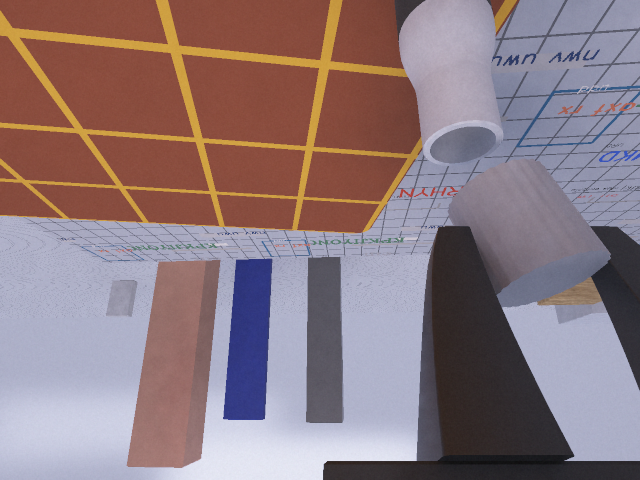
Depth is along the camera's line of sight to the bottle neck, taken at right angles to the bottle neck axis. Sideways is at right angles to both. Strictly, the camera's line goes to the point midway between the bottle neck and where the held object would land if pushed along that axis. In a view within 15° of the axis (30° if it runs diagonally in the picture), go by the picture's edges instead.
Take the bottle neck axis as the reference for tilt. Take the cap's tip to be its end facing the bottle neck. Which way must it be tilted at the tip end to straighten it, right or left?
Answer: right

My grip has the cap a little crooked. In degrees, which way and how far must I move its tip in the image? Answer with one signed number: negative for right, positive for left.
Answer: -17°

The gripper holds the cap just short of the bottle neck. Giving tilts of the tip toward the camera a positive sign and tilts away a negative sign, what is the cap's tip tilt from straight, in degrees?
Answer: -5°

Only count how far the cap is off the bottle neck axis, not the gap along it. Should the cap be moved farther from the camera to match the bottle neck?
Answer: No

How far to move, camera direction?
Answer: 4 mm toward the camera.

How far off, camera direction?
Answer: 4 mm too far from the camera.

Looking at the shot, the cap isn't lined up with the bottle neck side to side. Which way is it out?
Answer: Right

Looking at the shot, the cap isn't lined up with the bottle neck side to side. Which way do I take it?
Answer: Left

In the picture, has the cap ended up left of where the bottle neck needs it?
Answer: No
